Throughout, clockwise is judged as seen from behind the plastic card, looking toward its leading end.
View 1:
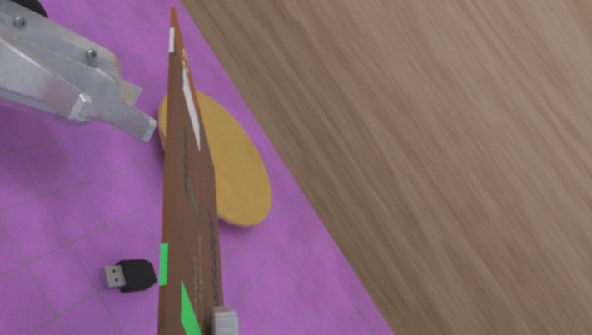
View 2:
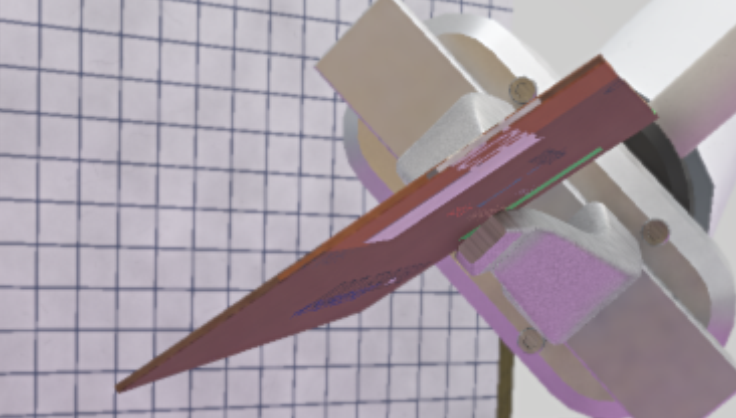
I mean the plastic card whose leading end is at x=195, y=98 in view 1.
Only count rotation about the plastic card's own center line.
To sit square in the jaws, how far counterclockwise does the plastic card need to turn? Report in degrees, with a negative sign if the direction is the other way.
-10

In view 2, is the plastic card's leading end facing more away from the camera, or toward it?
Toward
